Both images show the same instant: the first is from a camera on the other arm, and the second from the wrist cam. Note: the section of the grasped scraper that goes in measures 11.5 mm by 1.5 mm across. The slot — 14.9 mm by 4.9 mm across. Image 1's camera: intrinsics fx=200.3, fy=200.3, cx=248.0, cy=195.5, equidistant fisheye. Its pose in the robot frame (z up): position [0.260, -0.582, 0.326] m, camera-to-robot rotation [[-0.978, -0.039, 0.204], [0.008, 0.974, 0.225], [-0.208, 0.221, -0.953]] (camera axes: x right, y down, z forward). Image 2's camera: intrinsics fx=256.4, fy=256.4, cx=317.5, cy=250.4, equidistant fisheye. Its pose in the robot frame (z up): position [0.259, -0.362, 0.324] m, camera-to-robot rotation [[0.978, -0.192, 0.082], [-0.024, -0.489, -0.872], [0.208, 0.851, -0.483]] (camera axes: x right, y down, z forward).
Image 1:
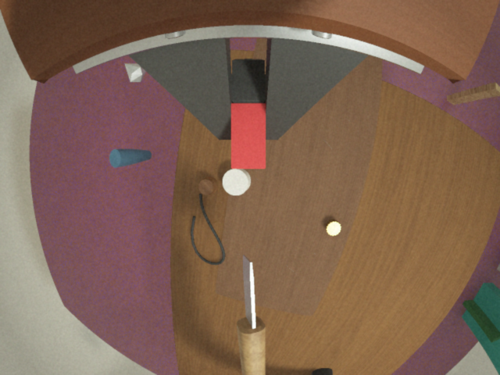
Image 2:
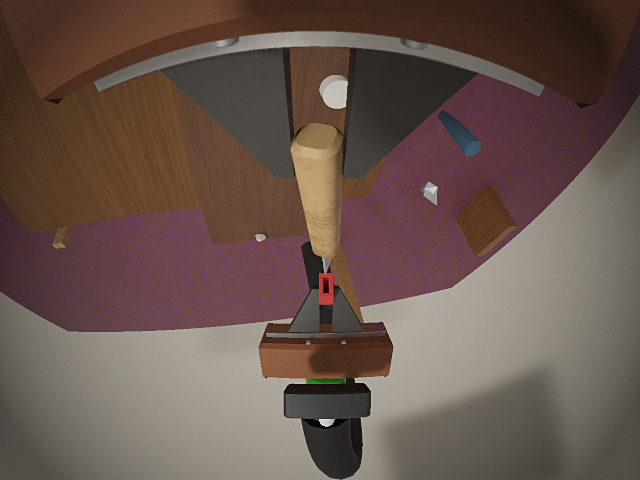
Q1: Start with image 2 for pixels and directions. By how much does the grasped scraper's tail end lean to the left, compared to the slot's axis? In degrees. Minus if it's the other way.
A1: +2
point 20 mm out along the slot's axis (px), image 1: [248, 211]
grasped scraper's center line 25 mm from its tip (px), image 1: [249, 300]
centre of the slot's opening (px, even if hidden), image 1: [248, 167]
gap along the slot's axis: 4.3 cm
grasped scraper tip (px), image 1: [247, 258]
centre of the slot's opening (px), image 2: [326, 284]
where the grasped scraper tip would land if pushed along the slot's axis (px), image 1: [246, 167]

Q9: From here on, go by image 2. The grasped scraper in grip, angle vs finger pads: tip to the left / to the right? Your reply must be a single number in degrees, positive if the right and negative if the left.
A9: +4

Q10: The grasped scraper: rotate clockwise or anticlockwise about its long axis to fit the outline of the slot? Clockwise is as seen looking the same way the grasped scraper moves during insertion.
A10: anticlockwise

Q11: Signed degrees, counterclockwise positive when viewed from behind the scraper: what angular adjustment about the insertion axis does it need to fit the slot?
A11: +20

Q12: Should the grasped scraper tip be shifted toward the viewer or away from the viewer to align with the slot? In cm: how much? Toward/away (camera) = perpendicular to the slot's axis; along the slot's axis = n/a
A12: 0.2 cm away

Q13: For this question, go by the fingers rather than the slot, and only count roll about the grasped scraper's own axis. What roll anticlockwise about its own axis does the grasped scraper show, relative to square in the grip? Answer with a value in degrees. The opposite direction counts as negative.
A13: -19

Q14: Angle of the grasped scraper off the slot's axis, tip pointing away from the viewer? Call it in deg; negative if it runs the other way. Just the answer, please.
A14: +6

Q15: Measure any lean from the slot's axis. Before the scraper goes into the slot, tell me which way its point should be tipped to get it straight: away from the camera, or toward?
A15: Toward
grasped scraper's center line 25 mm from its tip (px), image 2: [326, 255]
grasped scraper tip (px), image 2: [327, 267]
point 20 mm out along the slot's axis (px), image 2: [326, 276]
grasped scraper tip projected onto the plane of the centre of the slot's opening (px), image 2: [326, 286]
